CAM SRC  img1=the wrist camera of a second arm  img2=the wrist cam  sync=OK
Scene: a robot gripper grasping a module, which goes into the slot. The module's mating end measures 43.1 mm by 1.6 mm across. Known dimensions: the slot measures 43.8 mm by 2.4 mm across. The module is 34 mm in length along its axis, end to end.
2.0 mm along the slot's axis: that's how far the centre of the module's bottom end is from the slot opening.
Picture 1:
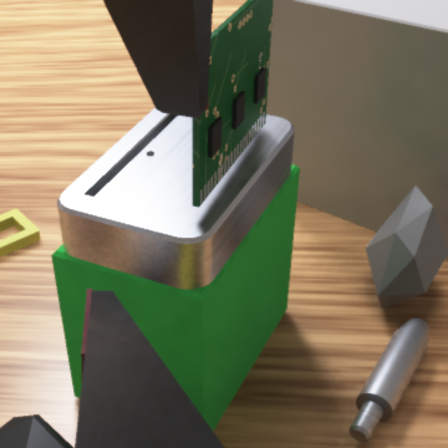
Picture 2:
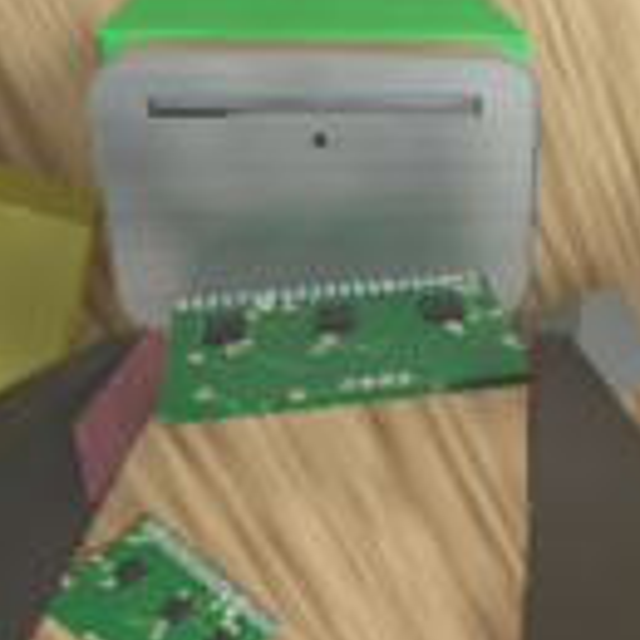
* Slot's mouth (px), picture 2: [318, 108]
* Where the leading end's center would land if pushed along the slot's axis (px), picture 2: [333, 284]
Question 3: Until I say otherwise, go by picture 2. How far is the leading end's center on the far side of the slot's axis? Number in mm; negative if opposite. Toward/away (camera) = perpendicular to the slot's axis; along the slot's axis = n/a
25
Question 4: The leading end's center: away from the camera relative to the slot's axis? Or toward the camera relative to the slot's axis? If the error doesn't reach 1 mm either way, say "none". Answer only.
Away
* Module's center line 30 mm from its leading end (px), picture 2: [349, 382]
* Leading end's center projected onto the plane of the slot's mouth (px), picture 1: [231, 169]
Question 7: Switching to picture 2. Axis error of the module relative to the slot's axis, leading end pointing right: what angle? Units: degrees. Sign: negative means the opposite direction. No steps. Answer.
-2
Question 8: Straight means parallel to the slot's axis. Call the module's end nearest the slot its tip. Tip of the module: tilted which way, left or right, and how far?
2° to the left
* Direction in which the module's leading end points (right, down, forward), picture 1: [0.07, 0.78, 0.62]
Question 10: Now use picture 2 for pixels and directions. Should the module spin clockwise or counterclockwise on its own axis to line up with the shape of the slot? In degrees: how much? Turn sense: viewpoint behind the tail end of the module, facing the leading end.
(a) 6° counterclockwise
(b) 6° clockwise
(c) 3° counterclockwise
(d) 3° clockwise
d
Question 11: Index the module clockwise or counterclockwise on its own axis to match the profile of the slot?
Clockwise
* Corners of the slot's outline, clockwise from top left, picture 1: [84, 194], [170, 111], [178, 113], [93, 196]
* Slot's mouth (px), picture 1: [135, 150]
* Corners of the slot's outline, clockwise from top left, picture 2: [146, 99], [480, 99], [480, 116], [147, 117]
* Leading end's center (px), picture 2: [333, 290]
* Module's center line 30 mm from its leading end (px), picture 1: [236, 33]
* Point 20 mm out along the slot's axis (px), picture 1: [129, 74]
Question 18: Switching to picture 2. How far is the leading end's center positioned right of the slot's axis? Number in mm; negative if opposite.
1
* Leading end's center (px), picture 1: [231, 161]
